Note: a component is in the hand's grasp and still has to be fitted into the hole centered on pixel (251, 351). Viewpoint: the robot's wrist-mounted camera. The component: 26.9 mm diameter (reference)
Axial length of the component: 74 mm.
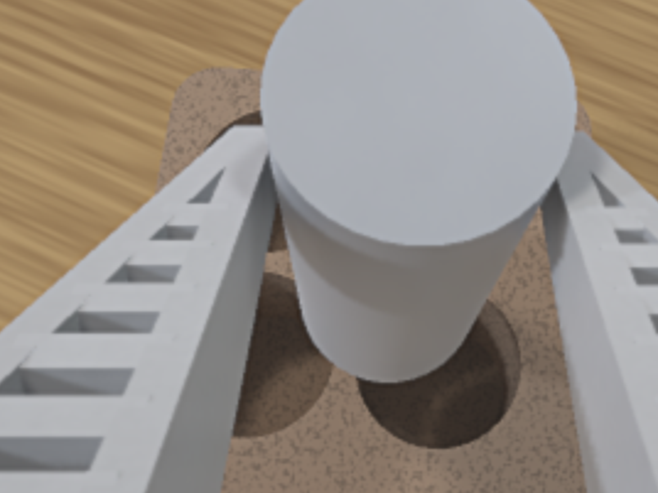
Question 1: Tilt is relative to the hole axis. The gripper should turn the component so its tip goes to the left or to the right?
So the tip goes to the right.
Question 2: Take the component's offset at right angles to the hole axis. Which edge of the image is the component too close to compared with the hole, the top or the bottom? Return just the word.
top
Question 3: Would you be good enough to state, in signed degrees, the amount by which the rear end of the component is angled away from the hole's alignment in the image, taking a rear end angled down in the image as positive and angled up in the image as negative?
+2°
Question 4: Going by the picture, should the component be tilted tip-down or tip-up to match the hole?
tip-down
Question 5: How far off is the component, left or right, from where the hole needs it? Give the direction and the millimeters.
23.7 mm right
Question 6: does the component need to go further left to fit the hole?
yes
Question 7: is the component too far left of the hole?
no
